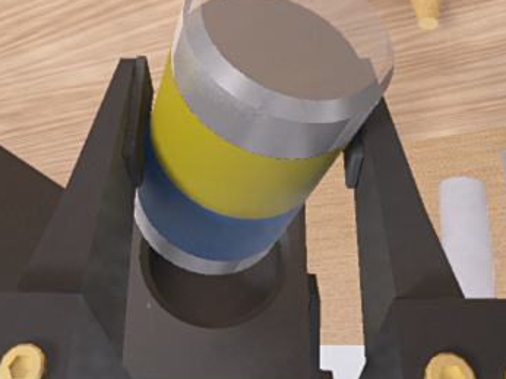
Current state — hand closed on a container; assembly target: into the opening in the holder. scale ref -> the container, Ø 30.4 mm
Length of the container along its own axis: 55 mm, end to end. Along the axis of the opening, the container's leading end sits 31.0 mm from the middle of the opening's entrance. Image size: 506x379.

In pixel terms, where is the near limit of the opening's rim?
(214, 319)
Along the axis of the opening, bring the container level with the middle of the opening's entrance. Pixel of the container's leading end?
(206, 261)
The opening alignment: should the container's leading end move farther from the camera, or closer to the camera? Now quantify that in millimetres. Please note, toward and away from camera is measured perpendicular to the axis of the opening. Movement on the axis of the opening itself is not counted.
2.8 mm farther
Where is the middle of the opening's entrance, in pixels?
(215, 249)
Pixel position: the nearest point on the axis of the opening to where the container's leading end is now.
(217, 188)
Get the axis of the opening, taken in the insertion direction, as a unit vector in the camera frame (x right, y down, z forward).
[-0.02, 0.63, 0.78]
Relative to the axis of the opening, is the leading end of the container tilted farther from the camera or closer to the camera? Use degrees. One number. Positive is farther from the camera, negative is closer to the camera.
-1
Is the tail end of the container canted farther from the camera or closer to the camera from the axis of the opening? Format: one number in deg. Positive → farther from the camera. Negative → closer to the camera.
1
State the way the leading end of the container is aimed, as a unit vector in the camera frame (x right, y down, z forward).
[-0.24, 0.62, 0.74]
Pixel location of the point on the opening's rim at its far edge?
(216, 188)
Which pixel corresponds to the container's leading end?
(206, 201)
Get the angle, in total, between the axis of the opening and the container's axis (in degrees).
12
